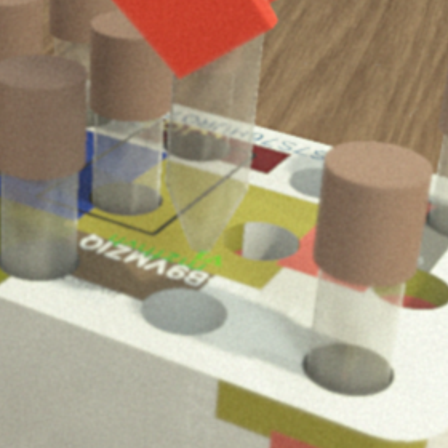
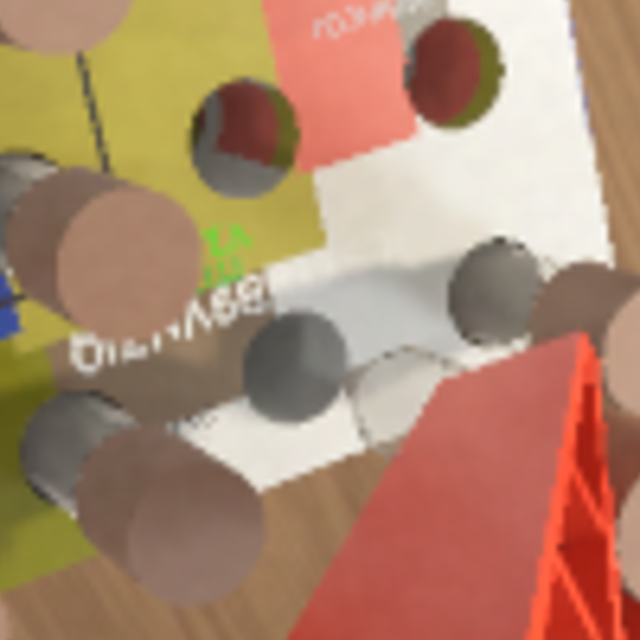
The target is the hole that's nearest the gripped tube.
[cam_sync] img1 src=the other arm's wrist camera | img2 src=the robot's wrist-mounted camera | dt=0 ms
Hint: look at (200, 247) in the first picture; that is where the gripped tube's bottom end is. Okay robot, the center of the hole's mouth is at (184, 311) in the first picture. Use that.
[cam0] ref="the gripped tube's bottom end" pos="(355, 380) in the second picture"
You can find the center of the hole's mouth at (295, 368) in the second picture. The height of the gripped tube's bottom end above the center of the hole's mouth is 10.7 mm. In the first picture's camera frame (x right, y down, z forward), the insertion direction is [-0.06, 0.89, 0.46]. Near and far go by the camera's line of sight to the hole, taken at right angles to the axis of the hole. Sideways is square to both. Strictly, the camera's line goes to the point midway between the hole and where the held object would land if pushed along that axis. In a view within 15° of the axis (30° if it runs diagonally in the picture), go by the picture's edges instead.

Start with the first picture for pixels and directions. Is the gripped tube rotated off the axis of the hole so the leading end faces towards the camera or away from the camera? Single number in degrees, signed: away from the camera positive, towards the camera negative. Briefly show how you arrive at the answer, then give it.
Leading end at (200, 247)
20 mm back along its center line: (212, 115)
If it were straight, that would be at (211, 114)
The difference has a component of 0.4 px towards the camera
At about 3.01 px/mm, that's 0.4 / 3.01 = 0.1 mm
Its back end leans asin(0.1 / 20) = 0° that way
Final answer: 0
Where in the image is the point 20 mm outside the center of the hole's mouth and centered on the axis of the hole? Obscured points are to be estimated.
(193, 186)
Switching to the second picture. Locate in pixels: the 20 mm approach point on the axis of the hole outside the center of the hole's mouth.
(386, 411)
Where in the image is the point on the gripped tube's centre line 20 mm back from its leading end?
(458, 427)
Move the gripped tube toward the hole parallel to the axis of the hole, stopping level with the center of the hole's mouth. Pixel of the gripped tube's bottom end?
(308, 358)
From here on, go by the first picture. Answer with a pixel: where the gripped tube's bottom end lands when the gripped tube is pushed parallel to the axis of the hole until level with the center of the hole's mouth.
(195, 313)
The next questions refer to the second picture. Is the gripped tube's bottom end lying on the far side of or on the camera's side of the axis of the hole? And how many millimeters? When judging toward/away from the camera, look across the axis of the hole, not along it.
0.9 mm to the far side
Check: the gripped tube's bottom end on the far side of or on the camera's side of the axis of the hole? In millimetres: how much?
0.9 mm to the far side
